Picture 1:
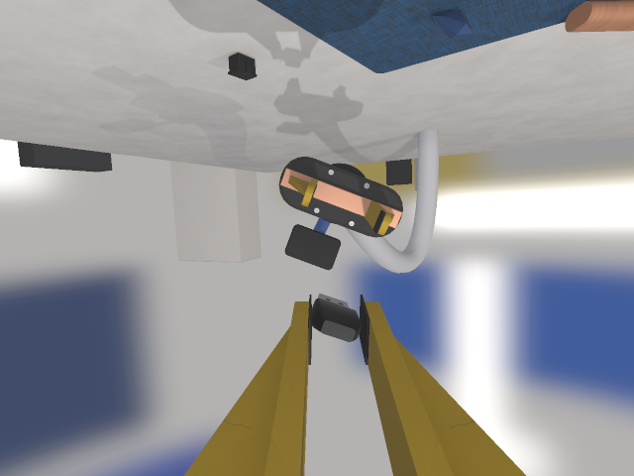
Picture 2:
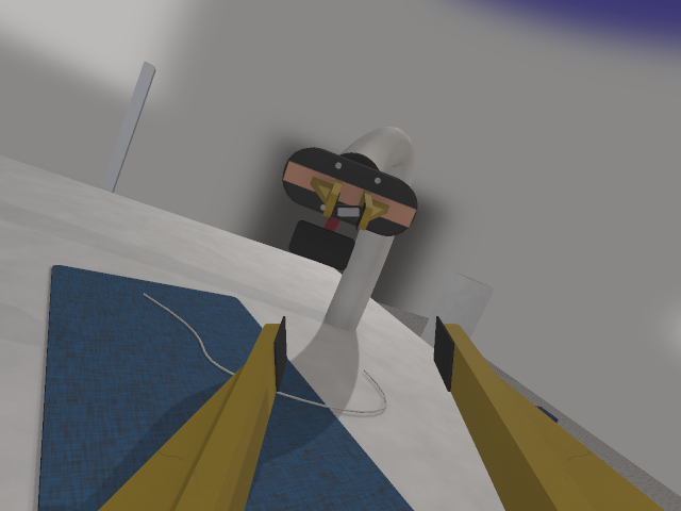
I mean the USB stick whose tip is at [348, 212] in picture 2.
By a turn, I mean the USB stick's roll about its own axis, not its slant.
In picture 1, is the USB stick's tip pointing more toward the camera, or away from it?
Away
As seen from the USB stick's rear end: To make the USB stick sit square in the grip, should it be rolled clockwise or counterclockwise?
Counterclockwise
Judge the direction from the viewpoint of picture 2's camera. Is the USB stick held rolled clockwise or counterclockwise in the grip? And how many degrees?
Counterclockwise, 19.6 deg
